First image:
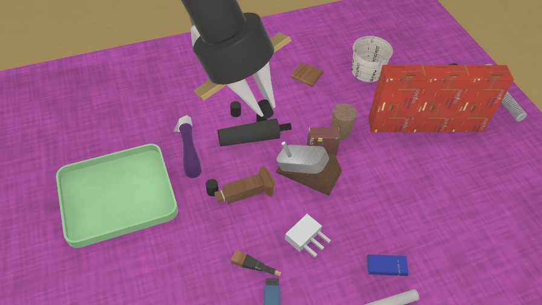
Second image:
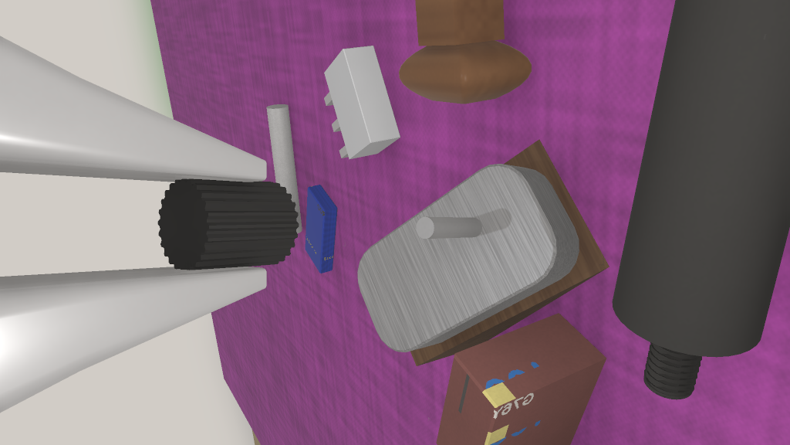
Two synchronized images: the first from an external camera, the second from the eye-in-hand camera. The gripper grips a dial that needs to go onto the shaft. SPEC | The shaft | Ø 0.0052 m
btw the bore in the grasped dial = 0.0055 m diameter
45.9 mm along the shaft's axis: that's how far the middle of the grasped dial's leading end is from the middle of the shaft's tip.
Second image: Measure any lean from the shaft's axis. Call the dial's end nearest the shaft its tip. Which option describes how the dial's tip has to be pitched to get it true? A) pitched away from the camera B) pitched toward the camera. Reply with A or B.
A

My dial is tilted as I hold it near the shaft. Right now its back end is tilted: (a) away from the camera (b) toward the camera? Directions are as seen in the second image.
a

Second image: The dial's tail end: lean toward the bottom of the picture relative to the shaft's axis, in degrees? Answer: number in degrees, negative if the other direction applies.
+1

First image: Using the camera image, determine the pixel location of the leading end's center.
(268, 114)

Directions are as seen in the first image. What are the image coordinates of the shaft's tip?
(283, 143)

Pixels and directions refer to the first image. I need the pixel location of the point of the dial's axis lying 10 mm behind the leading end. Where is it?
(264, 108)

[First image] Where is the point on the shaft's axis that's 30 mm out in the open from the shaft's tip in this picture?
(273, 124)

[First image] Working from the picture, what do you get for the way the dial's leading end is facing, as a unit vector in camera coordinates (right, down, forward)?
[0.36, 0.71, 0.60]

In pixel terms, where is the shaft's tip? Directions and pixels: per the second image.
(425, 227)

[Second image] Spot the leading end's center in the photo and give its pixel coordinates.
(271, 223)

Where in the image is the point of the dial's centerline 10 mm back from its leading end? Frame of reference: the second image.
(222, 224)

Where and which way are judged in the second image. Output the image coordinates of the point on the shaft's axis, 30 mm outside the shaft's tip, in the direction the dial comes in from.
(336, 228)

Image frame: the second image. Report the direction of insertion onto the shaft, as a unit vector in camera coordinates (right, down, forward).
[0.62, 0.00, 0.78]

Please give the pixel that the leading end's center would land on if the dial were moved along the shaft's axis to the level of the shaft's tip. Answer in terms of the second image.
(423, 223)

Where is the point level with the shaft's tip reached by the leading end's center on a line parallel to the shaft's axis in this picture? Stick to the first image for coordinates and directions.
(282, 143)
